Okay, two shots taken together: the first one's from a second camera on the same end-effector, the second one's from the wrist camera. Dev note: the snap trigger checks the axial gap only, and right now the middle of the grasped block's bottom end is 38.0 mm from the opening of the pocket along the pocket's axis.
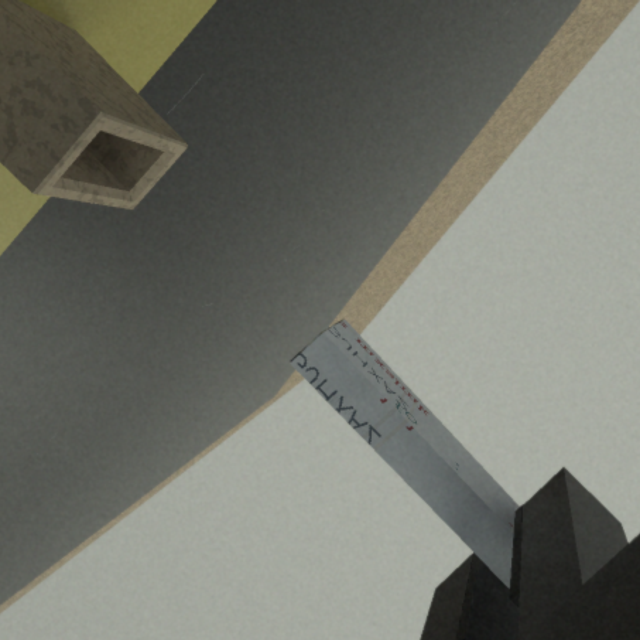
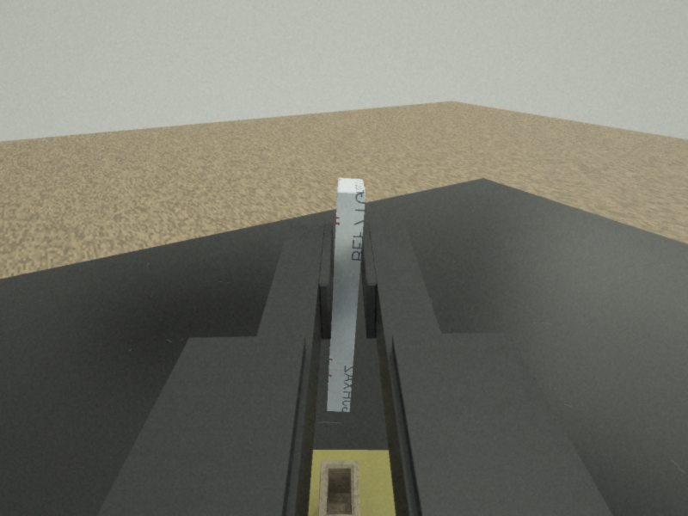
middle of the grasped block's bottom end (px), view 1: [317, 338]
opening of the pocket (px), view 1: [119, 168]
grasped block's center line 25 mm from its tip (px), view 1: [414, 440]
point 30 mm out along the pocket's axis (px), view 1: [261, 309]
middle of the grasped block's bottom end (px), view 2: [338, 395]
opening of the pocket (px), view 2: [339, 488]
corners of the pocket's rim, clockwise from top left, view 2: [328, 466], [350, 466], [351, 512], [326, 512]
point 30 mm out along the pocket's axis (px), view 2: [339, 432]
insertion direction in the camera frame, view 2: [0.00, 0.89, 0.46]
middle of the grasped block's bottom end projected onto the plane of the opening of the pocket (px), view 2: [338, 465]
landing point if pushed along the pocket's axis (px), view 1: [154, 175]
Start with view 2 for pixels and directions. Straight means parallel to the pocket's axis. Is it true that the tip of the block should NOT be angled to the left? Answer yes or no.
yes
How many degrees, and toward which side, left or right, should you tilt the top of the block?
2.8 degrees, left
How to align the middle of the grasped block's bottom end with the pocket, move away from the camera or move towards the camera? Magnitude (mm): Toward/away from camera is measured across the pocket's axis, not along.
10 mm towards
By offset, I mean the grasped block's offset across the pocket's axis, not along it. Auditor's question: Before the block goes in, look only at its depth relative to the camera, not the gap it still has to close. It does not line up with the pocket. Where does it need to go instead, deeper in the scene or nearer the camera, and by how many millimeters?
Nearer the camera, 10 mm
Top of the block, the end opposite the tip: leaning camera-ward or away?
Away
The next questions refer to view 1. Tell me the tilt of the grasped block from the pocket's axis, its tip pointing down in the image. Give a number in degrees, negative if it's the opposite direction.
-1.3
